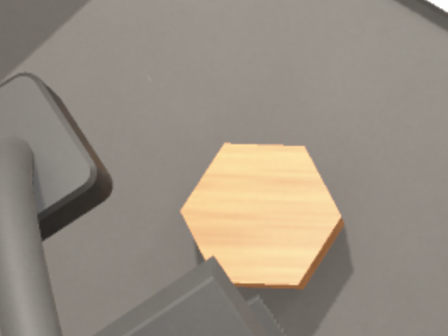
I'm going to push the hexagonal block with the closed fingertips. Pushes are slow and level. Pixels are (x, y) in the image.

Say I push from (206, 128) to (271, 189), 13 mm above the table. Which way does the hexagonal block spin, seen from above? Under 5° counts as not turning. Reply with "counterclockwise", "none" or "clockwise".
clockwise
